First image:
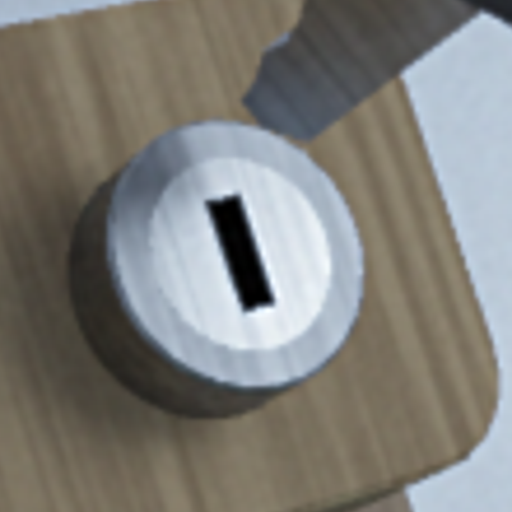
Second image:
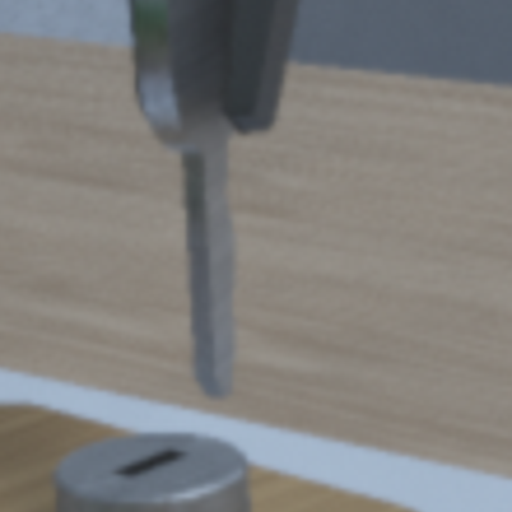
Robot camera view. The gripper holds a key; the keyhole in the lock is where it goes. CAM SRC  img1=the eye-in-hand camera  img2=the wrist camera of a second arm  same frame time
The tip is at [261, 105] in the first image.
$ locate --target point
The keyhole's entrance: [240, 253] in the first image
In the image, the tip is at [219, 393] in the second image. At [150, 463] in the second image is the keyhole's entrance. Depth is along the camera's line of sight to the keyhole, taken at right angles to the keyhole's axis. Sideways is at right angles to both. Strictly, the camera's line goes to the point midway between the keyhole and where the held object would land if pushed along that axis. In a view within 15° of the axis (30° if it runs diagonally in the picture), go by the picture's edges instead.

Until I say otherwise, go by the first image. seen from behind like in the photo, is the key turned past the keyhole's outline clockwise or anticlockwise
anticlockwise

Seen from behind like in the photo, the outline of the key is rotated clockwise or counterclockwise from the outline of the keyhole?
counterclockwise

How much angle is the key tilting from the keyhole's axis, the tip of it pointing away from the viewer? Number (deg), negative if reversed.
-1

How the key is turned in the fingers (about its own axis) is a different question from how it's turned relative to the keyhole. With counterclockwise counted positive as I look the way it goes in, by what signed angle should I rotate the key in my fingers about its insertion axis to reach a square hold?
6°

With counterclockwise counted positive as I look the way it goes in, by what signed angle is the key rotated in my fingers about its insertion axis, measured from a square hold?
-6°

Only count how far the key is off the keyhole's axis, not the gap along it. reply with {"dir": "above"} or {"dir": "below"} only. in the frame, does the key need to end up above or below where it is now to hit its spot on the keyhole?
{"dir": "below"}

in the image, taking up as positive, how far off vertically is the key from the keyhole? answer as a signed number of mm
+6.9 mm
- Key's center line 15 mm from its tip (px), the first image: [372, 16]
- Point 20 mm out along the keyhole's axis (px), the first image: [381, 152]
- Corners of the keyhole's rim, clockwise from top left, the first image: [203, 201], [240, 192], [277, 305], [241, 314]
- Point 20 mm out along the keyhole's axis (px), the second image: [136, 269]
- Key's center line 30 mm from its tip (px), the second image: [203, 99]
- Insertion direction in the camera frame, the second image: [0.07, 0.96, 0.27]
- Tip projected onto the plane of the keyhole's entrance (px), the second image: [222, 444]
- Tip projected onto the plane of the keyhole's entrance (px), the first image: [227, 134]

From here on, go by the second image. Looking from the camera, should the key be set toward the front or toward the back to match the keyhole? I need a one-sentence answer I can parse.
It should be set toward the front.

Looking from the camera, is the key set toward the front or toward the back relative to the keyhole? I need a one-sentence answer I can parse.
It is set toward the back.
